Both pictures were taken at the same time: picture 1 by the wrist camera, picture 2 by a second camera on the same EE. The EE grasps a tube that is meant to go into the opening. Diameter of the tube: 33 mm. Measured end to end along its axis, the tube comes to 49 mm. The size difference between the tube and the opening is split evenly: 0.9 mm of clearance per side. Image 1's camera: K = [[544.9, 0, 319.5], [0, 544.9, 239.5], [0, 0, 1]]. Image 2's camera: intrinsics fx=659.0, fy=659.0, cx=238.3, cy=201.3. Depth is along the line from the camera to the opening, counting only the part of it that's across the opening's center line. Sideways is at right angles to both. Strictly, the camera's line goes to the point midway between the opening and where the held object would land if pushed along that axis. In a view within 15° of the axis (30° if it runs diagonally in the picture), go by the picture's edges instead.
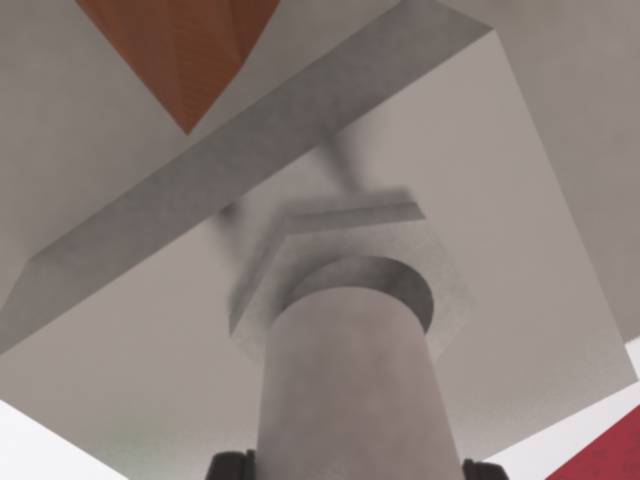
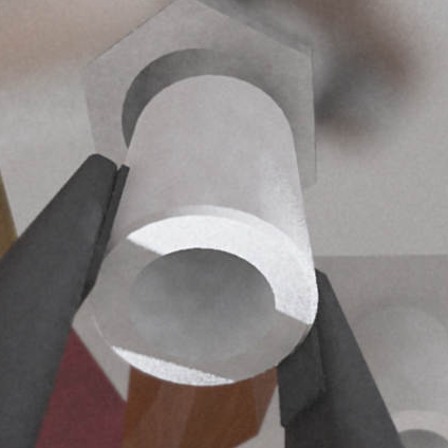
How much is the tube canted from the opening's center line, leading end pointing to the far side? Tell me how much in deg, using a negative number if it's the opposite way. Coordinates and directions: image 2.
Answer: -1.6

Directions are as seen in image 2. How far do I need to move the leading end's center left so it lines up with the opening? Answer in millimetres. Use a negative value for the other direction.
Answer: 4

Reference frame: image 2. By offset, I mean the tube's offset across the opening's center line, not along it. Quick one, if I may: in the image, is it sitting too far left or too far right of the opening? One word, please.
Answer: right

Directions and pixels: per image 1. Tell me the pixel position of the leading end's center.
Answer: (345, 351)

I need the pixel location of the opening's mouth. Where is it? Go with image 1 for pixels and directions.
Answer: (357, 321)

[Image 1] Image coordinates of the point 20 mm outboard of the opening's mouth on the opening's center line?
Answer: (380, 390)

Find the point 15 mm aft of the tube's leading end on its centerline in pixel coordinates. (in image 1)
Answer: (350, 408)

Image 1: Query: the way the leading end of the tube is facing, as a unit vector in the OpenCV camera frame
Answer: [-0.02, -0.52, 0.85]

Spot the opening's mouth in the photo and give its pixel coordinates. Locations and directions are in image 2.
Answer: (200, 128)

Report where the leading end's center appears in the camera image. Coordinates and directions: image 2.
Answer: (213, 151)

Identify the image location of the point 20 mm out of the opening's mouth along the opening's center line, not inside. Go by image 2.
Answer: (182, 166)

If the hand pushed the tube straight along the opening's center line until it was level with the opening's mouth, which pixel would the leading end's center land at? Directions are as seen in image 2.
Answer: (219, 136)

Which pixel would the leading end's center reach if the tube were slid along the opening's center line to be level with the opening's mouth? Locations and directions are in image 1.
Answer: (338, 324)
